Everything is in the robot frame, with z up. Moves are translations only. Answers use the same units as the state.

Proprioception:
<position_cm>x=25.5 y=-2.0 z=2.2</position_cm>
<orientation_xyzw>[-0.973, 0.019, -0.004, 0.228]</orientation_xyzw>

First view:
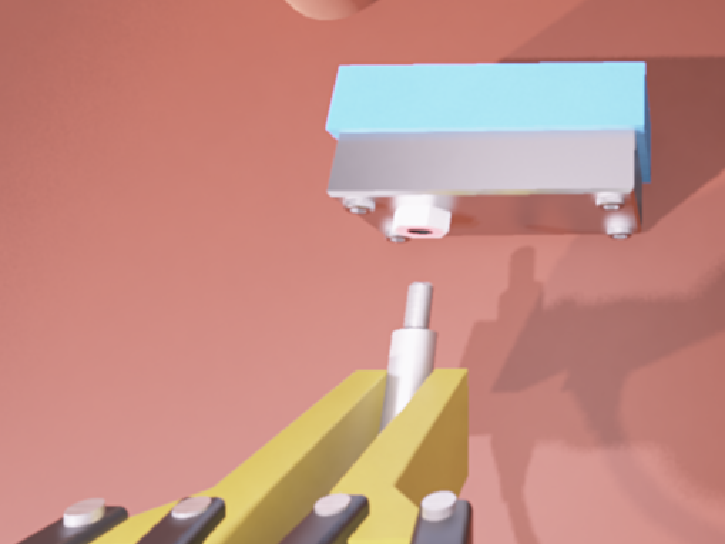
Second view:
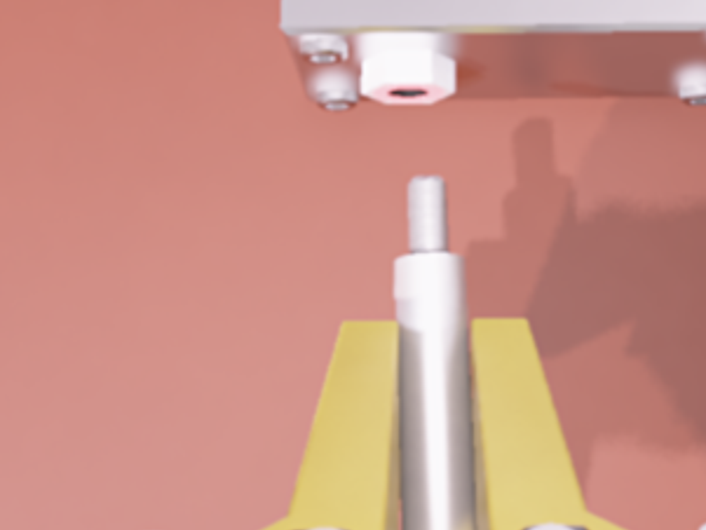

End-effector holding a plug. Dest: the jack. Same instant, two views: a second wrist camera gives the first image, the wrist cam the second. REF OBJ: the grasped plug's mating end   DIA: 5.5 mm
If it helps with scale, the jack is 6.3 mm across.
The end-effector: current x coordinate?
25.5 cm
